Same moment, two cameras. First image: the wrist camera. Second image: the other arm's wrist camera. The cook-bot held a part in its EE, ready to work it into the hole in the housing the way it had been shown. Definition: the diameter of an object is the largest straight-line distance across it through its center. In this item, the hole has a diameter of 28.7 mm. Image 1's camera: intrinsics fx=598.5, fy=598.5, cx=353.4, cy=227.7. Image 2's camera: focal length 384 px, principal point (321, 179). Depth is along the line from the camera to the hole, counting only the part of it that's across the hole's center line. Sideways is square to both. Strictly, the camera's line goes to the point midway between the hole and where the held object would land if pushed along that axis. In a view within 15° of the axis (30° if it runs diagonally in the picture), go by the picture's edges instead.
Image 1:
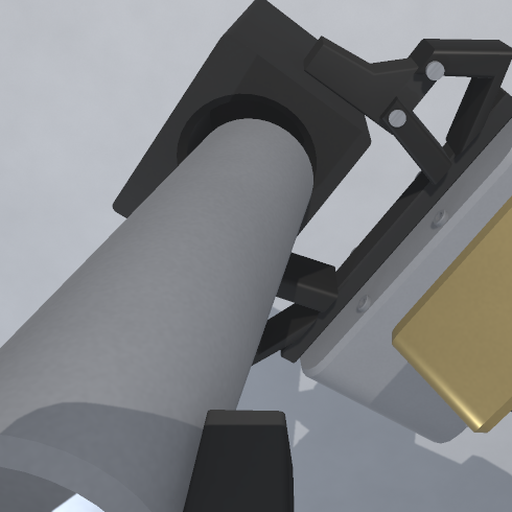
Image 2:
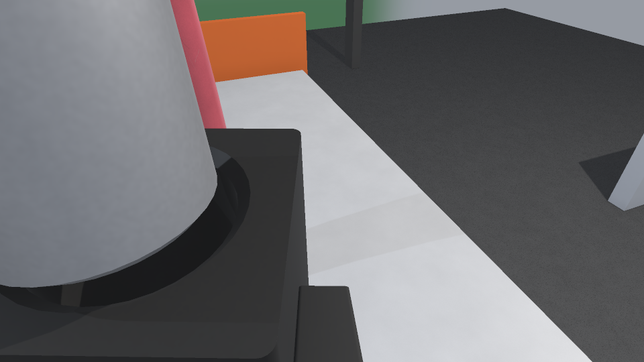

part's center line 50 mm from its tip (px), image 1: (187, 284)
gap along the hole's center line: 2 mm
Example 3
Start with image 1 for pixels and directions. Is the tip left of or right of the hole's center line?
right
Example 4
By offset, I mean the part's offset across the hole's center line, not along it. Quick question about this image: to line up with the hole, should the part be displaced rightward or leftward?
It should be displaced leftward.
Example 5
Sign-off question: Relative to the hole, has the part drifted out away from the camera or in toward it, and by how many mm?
Out away from the camera, 2 mm
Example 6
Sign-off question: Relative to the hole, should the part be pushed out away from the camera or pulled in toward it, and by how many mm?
In toward the camera, 2 mm
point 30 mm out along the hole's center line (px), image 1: (231, 216)
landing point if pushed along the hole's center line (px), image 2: (114, 221)
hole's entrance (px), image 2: (129, 205)
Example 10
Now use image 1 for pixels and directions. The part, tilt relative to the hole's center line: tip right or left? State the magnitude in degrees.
right, 7.1 degrees
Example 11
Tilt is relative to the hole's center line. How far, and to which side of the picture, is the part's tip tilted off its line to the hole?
7.1° to the right
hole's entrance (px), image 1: (247, 162)
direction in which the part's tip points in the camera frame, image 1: [0.07, -0.44, 0.90]
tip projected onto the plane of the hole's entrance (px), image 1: (256, 171)
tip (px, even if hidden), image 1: (255, 174)
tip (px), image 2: (110, 211)
